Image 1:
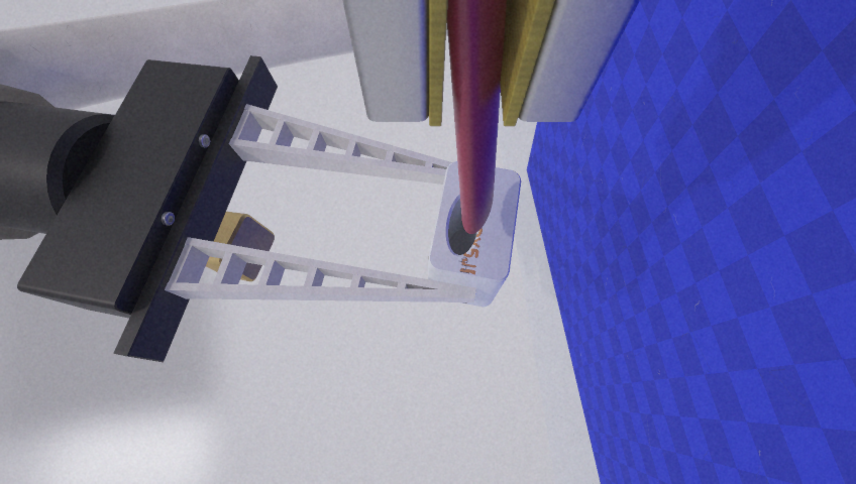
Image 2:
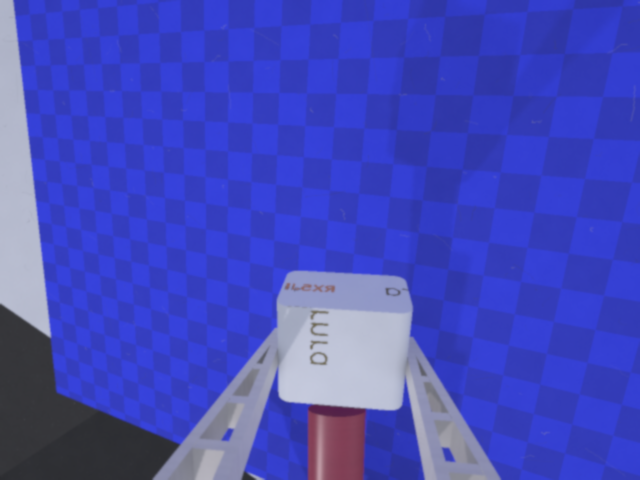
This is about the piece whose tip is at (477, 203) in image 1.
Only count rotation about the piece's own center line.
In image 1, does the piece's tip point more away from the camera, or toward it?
Away
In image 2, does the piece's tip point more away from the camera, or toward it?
Toward
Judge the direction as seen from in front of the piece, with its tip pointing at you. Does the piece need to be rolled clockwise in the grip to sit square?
Yes
